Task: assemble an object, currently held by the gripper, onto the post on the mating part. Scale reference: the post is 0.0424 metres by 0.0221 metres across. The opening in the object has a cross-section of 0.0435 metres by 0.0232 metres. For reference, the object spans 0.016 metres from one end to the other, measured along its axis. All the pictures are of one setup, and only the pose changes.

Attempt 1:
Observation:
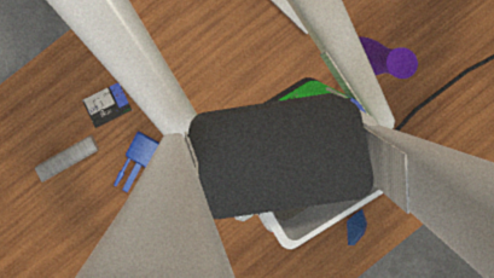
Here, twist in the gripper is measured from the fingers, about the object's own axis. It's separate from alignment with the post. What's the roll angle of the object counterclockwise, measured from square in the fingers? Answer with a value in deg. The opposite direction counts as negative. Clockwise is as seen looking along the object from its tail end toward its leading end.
7.1
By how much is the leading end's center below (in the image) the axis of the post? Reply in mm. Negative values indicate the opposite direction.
-9.8
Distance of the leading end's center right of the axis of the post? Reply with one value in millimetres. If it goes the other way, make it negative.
-16.1
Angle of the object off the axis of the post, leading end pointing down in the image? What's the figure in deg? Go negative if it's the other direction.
2.8
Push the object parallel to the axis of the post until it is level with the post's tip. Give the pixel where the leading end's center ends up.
[271, 146]

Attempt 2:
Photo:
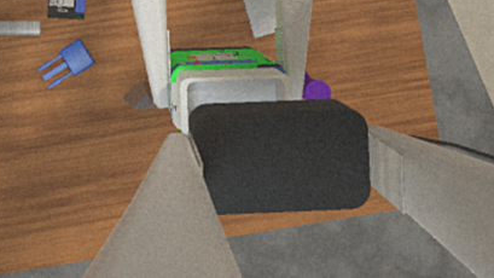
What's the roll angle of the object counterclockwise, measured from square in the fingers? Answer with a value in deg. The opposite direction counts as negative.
0.0
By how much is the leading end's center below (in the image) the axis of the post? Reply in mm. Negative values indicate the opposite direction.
0.0
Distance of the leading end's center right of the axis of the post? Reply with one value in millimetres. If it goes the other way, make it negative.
0.0
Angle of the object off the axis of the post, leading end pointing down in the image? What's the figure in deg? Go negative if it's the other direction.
0.0
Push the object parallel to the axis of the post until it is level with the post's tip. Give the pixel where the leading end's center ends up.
[236, 105]
